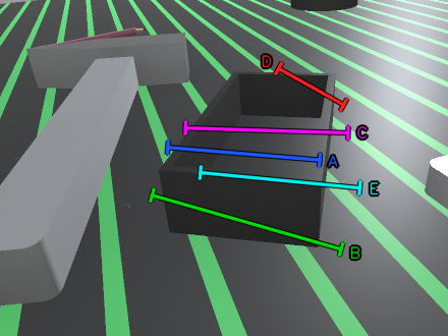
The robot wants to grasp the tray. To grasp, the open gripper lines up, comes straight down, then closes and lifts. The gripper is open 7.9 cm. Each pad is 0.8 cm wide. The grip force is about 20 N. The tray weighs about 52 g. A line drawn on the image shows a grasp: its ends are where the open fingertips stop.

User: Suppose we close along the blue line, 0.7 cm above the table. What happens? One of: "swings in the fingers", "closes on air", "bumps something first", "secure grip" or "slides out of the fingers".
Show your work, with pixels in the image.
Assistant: Open fingertips: (167, 147) and (319, 159)
Way in: a finger hits the tray at (322, 115).
Answer: bumps something first
